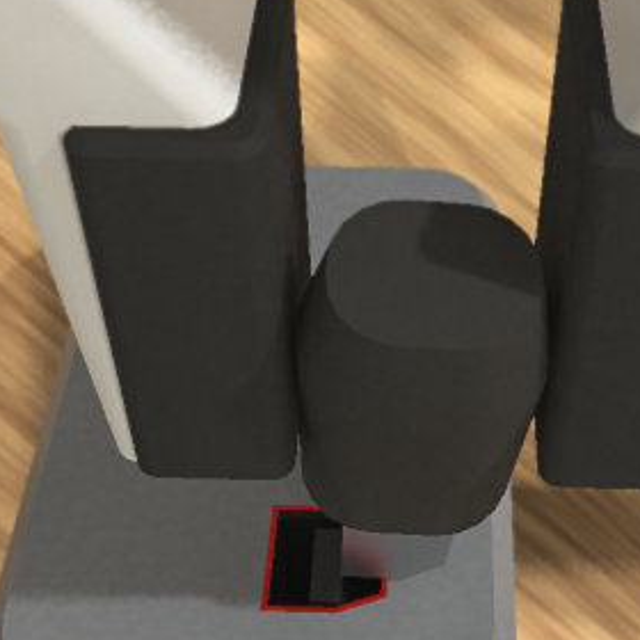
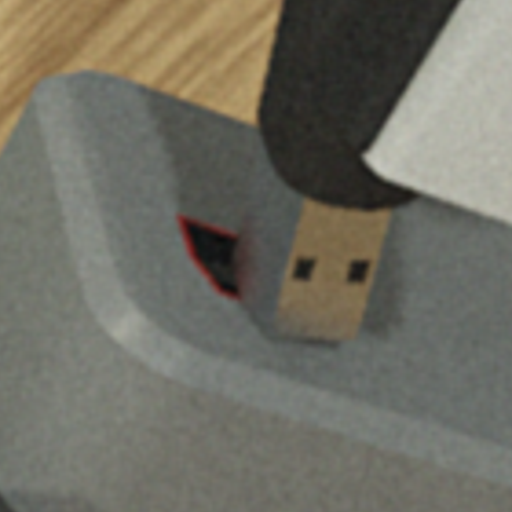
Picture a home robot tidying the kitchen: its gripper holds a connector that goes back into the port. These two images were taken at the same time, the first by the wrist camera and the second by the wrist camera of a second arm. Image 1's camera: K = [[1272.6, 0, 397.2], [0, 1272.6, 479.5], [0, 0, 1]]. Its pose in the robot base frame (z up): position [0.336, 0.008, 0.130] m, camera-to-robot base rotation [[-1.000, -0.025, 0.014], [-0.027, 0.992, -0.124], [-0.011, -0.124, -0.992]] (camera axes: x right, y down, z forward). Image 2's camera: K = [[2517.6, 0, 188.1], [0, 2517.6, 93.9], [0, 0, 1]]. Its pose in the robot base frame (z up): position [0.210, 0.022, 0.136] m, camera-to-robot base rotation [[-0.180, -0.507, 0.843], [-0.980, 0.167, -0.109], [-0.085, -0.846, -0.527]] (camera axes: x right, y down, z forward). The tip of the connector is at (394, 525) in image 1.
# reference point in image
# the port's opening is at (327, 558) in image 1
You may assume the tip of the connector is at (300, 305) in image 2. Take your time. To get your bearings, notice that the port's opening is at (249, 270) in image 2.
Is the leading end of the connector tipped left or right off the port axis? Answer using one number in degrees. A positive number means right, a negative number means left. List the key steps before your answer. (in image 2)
Leading end at (300, 305)
10 mm back along its center line: (333, 179)
If it were straight, that would be at (376, 182)
The difference has a component of 38.7 px left
At about 16.08 px/mm, that's 38.7 / 16.08 = 2.4 mm
Its back end leans asin(2.4 / 10) = 14° that way, so its leading end points right
Final answer: 14

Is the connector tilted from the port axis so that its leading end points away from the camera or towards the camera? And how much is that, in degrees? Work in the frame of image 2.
away, 12 deg

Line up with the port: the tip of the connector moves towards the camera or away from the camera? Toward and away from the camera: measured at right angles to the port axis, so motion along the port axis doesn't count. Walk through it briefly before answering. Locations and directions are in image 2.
Image 2: leading end at (300, 305), port at (249, 270)
Image 1: leading end at (394, 525), port at (327, 558)
Let g be the gap along the axis, d the offset away from image 2's camera, and s the offset to the right in image 2
s ≈ 4.0 mm
In image 2 it looks -0.2 mm out along the axis: 0.9 g + 0.43 d - 0.01 s = -0.2
In image 1 it looks 4.9 mm across the axis (right is positive): -0.82 d + 0.57 s = 4.9
Solving: g = 1.3 mm, d = -3.2 mm
Final answer: away
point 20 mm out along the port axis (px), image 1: (315, 357)
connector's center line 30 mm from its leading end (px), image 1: (427, 320)
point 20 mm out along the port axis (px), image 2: (398, 23)
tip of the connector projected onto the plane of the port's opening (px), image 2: (290, 321)
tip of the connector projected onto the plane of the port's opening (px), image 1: (394, 537)
